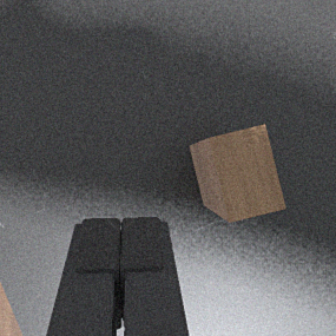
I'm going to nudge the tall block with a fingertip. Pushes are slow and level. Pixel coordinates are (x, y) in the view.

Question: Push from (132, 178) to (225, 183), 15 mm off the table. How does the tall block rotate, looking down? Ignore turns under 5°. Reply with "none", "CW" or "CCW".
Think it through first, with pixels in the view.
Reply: In the view, it goes mostly right.
The center of mass is at (229, 171). Projected to the push's height, it's at (221, 171).
The push's line passes below the center of mass.
Pushing right, below the center of mass, turns it counterclockwise.
Answer: CCW
